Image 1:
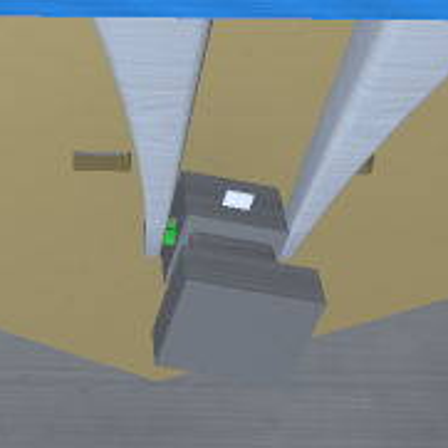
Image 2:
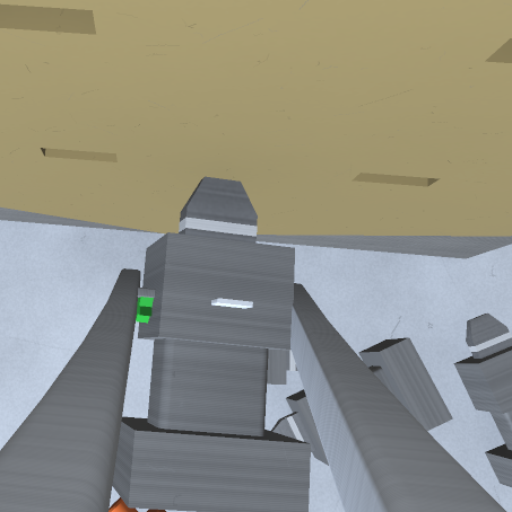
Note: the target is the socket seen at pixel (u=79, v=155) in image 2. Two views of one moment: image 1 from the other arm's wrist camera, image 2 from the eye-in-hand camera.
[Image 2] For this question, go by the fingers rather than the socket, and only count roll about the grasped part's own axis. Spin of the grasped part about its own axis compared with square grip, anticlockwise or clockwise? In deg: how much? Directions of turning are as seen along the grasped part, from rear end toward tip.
clockwise, 12°
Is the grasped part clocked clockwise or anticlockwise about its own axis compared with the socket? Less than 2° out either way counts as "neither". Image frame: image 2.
clockwise
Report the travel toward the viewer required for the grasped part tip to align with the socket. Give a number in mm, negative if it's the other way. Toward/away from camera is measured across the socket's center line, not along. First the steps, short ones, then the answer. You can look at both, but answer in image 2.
Image 2: tip at [220, 180], socket at [79, 155]
Image 1: tip at [212, 181], socket at [101, 161]
Let g be the gap along the axis, d the offset away from image 2's camera, and s the offset to the right in image 2
s ≈ 23.9 mm
In image 2 it looks 1.5 mm out along the axis: 0.96 g + 0.29 d - 0.03 s = 1.5
In image 1 it looks 5.5 mm out along the axis: 0.54 g + 0.84 d + 0.09 s = 5.5
Solving: g = 1.4 mm, d = 3.1 mm
Answer: 3.1
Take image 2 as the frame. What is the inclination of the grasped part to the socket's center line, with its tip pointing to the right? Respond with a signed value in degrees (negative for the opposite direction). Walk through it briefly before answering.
Tip at [220, 180]
50 mm back along its center line: [200, 491]
If it were straight, that would be at [200, 491]
The difference has a component of 0.0 px to the right
At about 6.48 px/mm, that's 0.0 / 6.48 = 0.0 mm
Its rear end leans asin(0.0 / 50) = 0° that way
Answer: 0
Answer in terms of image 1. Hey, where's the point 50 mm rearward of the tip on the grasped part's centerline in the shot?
[238, 332]
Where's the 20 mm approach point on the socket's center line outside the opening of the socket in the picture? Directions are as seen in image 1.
[104, 215]
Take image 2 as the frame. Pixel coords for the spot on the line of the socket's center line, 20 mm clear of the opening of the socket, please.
[66, 274]
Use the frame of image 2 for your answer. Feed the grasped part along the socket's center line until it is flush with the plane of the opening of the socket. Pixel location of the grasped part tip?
[221, 172]
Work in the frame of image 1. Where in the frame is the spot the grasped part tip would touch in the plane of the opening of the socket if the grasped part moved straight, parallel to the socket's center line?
[212, 177]
